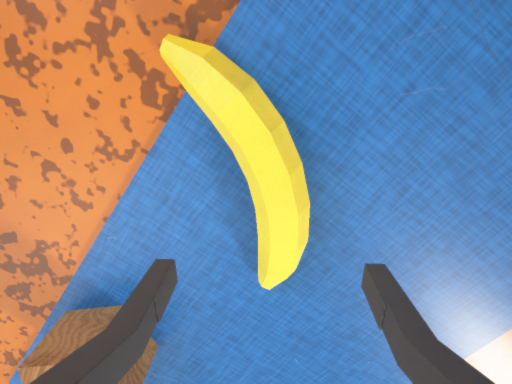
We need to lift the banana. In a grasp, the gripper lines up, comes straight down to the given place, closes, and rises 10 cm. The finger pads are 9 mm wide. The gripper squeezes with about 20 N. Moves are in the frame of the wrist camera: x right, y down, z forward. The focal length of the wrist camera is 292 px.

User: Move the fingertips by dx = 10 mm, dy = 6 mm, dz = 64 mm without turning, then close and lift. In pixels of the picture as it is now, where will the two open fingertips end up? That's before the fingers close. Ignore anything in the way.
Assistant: (225, 250) and (339, 252)

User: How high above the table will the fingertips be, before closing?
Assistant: 4 mm

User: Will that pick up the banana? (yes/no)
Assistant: yes

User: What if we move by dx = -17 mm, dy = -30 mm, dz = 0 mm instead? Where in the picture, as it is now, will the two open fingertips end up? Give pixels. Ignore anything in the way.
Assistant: (128, 184) and (312, 186)

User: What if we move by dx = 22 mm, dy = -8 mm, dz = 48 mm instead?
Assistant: (245, 229) and (371, 232)

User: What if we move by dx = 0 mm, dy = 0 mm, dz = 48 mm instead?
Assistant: (202, 244) and (327, 247)
